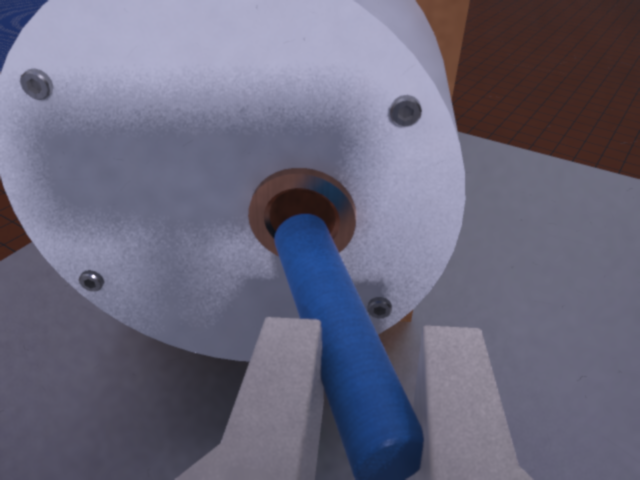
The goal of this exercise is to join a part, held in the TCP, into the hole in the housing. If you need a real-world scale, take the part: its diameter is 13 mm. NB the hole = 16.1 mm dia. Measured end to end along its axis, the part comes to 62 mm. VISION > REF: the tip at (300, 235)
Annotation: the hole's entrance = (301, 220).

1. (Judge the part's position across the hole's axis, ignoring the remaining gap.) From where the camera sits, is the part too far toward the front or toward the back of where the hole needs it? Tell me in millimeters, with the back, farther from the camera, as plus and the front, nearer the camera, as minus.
+3 mm

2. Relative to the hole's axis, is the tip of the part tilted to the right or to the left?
left

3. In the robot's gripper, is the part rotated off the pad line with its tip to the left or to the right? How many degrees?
left, 21°
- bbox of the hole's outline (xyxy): [268, 192, 334, 247]
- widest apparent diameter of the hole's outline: 67 px
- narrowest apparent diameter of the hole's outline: 54 px
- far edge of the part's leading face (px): (296, 254)
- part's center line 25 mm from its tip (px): (329, 305)
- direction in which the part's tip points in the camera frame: [-0.26, -0.59, 0.77]
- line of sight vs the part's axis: 39°
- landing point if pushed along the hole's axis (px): (301, 229)
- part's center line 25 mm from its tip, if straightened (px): (285, 307)
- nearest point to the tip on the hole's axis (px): (300, 226)
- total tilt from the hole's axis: 21°
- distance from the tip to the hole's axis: 3 mm
